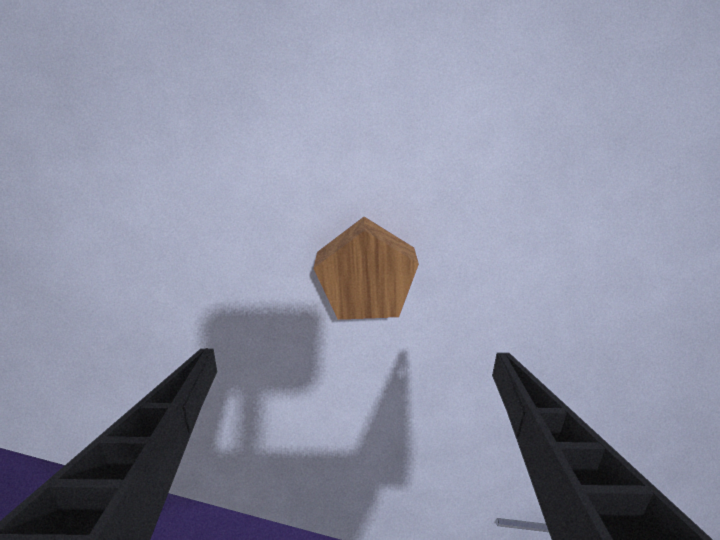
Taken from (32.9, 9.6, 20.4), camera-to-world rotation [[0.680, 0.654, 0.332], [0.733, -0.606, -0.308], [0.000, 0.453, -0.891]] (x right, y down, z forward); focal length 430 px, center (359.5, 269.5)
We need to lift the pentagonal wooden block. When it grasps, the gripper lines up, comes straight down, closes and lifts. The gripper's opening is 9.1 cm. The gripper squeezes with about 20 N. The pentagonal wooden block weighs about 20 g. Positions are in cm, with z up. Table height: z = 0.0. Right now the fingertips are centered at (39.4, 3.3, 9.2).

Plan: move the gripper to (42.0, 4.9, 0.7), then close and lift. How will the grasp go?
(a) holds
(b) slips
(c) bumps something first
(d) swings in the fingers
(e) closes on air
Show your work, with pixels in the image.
Open fingertips: (324, 267) and (501, 269)
Their height above the table: 0.7 cm
Way in: a finger hits the pentagonal wooden block at (321, 269).
Answer: c

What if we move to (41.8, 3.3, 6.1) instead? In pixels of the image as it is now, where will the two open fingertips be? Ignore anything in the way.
(284, 345) and (506, 348)

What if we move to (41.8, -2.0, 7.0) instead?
(197, 427) and (409, 429)
